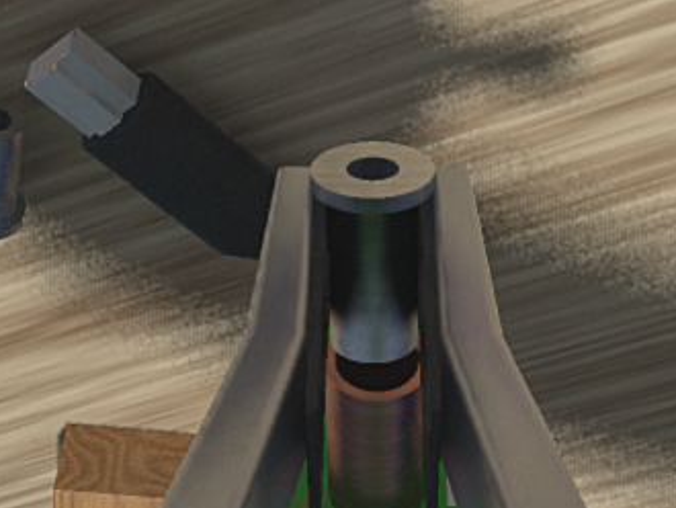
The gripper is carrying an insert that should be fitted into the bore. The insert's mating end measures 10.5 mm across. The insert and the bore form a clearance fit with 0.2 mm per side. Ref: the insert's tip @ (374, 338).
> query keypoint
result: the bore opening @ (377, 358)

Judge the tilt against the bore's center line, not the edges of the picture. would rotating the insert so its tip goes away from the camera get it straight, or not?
yes
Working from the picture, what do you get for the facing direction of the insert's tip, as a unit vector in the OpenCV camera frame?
[0.01, 0.91, 0.42]
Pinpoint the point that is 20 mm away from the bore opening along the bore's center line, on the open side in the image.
(377, 247)
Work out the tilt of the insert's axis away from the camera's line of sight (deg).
57
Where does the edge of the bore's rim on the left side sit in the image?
(334, 358)
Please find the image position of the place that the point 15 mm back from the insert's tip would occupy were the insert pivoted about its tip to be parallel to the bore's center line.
(374, 248)
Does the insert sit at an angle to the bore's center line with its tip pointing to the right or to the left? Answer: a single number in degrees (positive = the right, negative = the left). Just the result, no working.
0
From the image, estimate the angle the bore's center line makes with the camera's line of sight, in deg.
41
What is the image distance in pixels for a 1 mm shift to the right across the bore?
7.8
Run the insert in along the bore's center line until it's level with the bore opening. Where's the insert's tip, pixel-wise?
(373, 395)
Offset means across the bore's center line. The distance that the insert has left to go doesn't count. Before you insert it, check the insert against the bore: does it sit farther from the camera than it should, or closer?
Closer
